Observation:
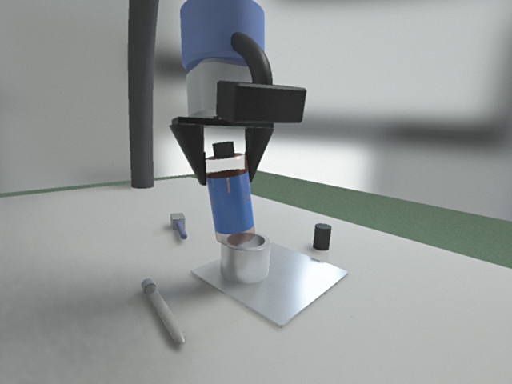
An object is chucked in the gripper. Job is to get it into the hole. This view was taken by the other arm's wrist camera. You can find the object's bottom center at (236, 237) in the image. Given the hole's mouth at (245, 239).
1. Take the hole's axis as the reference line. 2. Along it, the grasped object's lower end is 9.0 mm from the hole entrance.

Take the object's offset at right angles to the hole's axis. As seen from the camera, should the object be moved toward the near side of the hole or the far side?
far

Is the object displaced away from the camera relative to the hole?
No

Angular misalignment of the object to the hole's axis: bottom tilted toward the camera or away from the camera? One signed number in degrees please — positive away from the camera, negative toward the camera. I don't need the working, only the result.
2

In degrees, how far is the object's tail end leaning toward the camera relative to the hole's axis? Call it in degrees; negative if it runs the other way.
2

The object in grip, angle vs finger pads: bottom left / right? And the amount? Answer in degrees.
9° right

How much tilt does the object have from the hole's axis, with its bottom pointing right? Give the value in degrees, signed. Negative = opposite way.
9

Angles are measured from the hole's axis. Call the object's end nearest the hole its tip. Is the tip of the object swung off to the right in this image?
Yes.

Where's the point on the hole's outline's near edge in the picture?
(245, 247)

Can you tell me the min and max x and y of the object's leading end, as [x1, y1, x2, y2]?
[218, 230, 253, 245]

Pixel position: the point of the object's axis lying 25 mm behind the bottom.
(232, 213)

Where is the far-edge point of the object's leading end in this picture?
(236, 230)

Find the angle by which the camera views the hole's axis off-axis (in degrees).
67

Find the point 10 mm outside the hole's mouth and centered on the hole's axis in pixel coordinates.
(246, 230)

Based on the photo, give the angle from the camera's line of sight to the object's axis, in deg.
66

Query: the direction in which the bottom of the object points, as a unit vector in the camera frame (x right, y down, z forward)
[0.11, 0.96, 0.27]

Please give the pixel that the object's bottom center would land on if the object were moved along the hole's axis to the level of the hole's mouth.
(235, 246)
